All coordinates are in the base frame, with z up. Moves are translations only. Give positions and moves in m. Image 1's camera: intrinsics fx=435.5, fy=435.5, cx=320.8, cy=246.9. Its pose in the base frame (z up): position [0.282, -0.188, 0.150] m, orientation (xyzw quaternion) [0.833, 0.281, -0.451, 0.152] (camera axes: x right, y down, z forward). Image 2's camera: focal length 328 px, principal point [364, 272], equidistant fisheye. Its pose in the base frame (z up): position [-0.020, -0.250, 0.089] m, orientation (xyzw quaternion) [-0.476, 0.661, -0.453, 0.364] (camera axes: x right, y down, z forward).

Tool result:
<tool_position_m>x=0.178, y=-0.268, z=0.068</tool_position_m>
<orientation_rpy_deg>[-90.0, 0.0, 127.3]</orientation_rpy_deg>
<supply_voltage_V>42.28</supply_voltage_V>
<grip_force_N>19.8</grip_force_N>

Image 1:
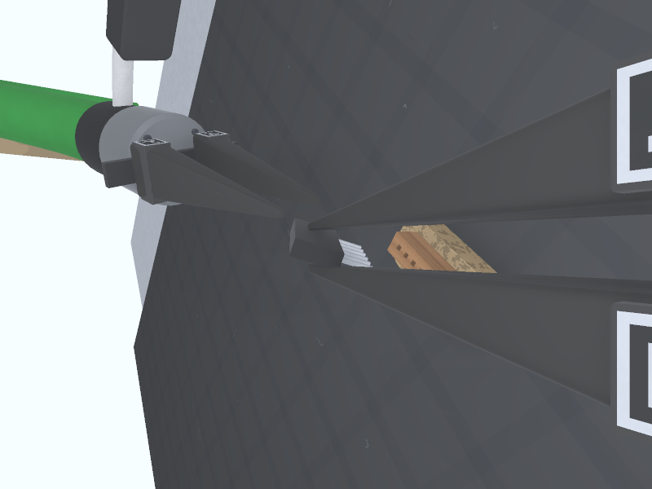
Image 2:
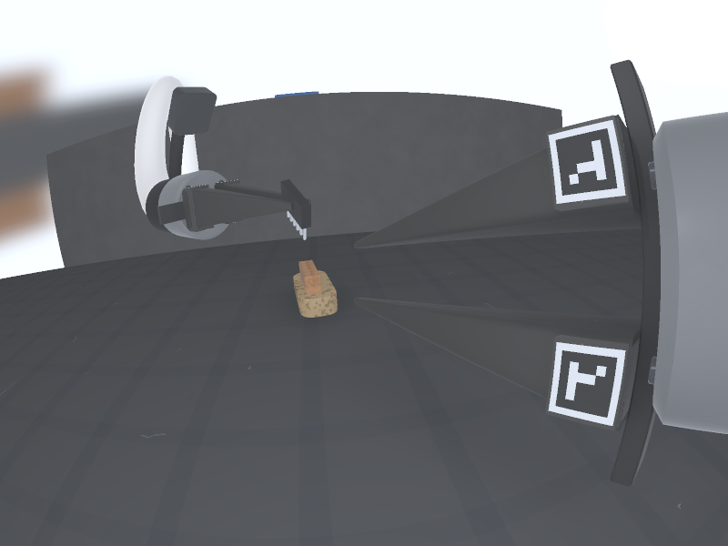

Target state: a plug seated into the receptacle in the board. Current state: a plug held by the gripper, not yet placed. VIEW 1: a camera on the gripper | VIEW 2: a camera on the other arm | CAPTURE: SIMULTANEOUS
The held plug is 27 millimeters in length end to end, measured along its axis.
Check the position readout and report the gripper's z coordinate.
0.068 m
